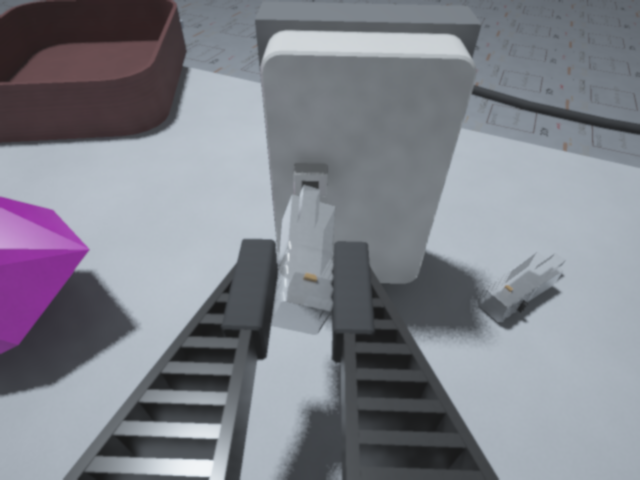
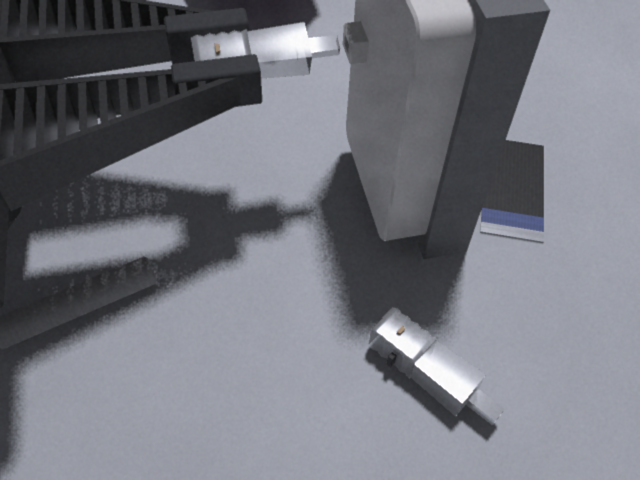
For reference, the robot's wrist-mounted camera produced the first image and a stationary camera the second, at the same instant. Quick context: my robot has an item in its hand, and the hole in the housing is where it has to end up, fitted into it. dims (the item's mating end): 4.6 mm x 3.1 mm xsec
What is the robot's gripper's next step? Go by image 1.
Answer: Roll the item 18.3° counterclockwise, as seen from its back end. Then slide it straight in.

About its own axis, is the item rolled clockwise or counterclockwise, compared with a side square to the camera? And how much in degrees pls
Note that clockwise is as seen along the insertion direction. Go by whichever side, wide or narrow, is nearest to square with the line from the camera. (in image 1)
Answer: 14.5° clockwise

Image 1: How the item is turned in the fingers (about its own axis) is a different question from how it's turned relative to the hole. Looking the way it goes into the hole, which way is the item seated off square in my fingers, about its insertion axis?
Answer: Clockwise

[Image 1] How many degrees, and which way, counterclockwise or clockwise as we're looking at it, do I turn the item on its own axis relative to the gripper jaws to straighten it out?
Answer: 18.3 degrees counterclockwise
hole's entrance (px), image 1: (310,185)
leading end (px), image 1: (310,191)
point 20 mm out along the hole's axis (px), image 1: (306,238)
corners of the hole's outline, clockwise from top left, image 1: (301,180), (319,181), (319,190), (301,190)
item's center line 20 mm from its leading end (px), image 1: (305,245)
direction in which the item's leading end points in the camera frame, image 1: [0.03, -0.71, 0.70]
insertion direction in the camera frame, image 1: [0.03, -0.71, 0.70]
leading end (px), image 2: (338,44)
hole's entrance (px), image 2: (346,43)
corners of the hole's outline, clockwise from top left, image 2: (344,33), (349,44), (348,54), (344,43)
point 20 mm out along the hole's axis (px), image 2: (276,52)
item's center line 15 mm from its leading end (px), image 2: (285,51)
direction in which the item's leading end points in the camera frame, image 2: [0.98, -0.16, 0.14]
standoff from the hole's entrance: 2.5 mm
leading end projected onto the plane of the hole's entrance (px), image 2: (346,43)
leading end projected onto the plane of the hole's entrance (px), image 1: (310,185)
